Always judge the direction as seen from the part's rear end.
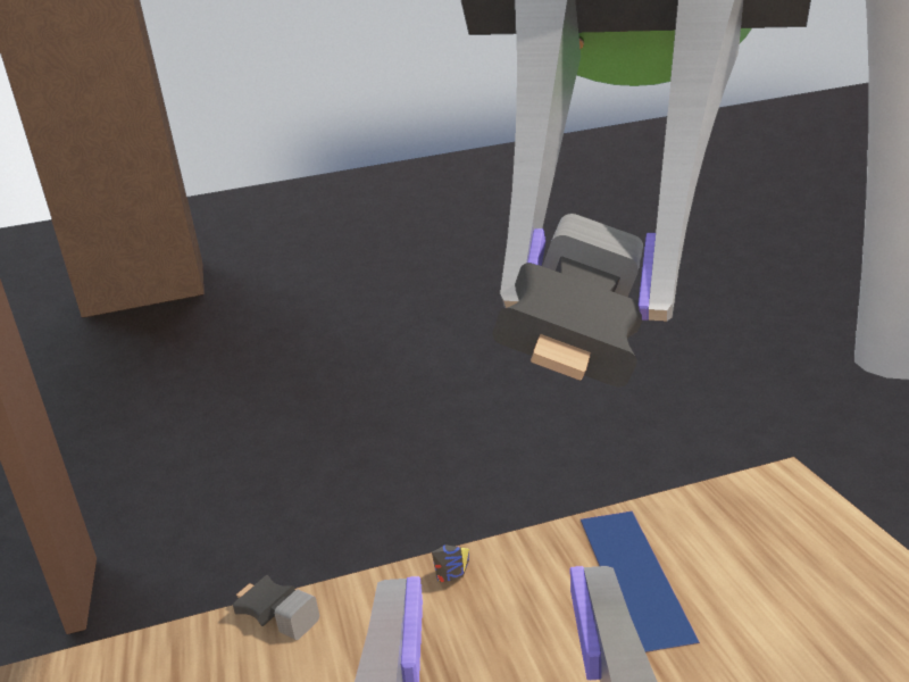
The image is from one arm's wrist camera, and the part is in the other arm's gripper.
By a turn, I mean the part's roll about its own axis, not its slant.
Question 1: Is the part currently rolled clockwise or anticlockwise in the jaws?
anticlockwise
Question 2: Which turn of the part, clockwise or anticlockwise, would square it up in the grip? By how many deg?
19° clockwise
